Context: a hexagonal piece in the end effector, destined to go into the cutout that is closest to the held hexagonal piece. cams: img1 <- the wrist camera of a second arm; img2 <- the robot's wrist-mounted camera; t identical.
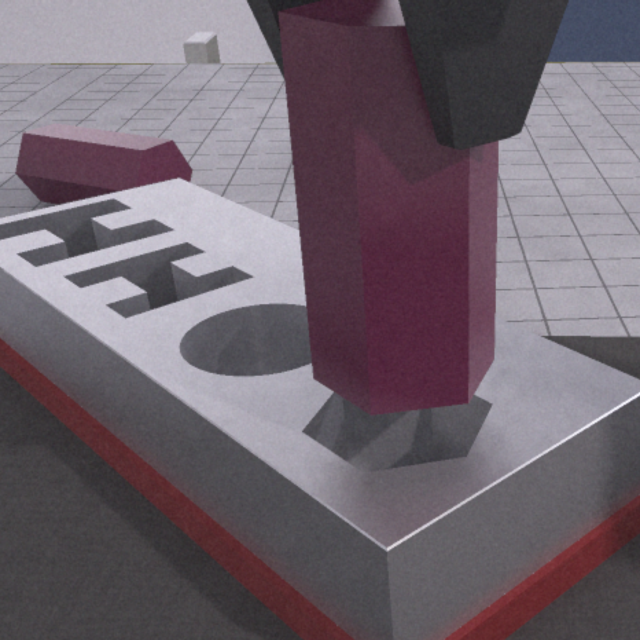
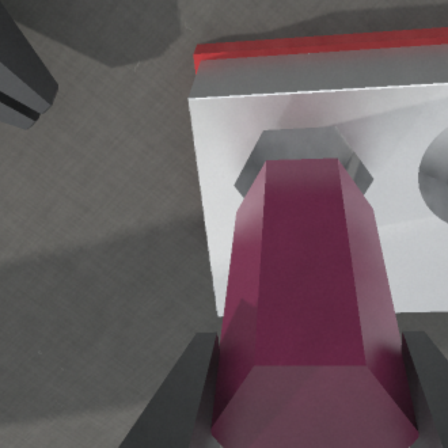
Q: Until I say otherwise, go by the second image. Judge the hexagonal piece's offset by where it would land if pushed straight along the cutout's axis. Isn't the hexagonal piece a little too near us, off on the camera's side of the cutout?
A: No
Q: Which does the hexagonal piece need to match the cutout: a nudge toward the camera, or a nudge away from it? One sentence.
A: It needs a nudge toward the camera.
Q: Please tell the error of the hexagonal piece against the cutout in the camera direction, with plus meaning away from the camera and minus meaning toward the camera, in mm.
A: +2 mm
